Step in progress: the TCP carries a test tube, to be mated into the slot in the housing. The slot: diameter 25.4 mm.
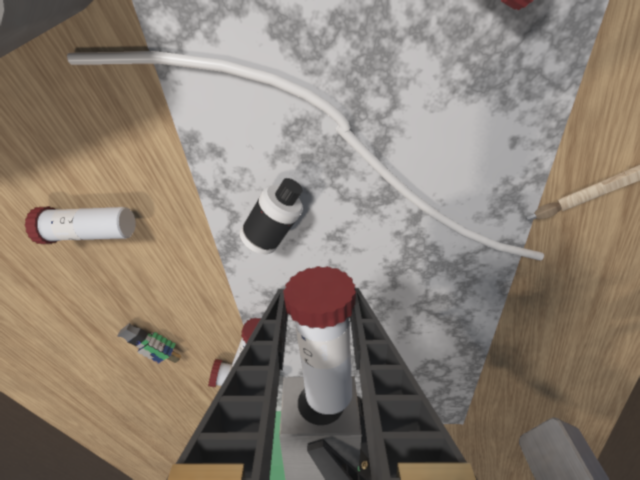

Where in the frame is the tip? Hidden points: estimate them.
(329, 393)
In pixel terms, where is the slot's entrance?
(321, 402)
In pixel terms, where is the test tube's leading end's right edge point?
(349, 392)
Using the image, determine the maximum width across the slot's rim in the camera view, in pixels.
47
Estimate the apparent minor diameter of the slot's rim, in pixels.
43
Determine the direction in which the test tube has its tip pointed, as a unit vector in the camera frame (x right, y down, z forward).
[0.08, 0.83, 0.55]
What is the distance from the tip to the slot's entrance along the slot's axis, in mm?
12.1
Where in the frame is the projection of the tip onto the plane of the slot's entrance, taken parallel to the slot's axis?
(329, 407)
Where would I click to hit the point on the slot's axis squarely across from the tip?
(320, 388)
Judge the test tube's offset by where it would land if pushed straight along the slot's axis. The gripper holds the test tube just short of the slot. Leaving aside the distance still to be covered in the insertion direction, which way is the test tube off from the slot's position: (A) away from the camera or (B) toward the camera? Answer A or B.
B
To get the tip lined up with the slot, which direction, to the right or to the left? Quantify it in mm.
4.3 mm left
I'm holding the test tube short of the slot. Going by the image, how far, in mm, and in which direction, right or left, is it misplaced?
4.3 mm, right
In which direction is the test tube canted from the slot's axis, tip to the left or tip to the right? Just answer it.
right
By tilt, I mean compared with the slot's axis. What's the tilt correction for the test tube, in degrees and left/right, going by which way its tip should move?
3° left
